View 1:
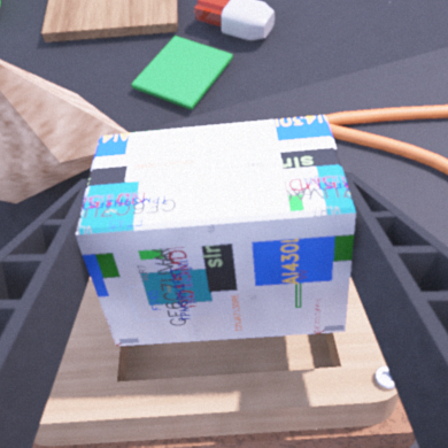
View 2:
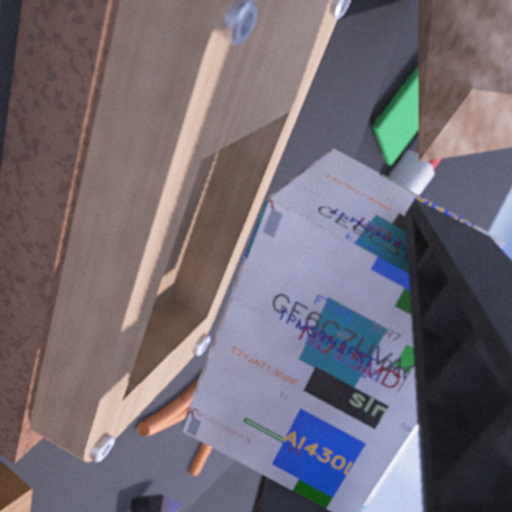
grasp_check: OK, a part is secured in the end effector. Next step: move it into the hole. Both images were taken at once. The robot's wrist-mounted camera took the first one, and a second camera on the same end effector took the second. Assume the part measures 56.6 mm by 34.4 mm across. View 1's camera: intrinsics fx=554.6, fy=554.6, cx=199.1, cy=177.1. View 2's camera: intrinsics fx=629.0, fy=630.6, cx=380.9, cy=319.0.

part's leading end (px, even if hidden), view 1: [226, 285]
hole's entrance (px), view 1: [224, 316]
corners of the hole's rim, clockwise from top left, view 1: [126, 274], [315, 260], [341, 366], [116, 381]
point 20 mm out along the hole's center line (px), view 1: [220, 269]
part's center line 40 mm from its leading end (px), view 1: [211, 172]
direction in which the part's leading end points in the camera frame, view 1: [0.12, 0.76, 0.63]
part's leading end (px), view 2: [255, 288]
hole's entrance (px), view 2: [205, 257]
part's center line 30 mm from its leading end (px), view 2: [382, 357]
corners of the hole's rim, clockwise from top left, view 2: [201, 159], [290, 111], [207, 317], [121, 402]
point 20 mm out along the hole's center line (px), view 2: [290, 307]
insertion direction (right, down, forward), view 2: [-0.86, -0.51, -0.03]
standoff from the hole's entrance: 11.5 mm
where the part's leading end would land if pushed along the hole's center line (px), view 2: [206, 259]
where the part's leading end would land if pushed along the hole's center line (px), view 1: [228, 311]

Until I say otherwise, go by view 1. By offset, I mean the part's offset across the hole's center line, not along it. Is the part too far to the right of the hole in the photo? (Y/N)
Y

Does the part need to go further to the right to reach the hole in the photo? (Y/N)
N

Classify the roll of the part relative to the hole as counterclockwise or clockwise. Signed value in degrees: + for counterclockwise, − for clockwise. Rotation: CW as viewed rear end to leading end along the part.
-2.0

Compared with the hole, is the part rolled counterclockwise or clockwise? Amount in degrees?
clockwise, 2.0 degrees

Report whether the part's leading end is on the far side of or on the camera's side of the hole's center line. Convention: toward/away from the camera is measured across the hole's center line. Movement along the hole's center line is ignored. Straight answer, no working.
far side

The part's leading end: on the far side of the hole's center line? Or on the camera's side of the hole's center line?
far side

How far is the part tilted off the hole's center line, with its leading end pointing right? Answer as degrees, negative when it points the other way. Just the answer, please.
2.3

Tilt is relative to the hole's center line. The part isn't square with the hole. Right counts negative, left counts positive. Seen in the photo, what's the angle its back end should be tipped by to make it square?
-2.3°
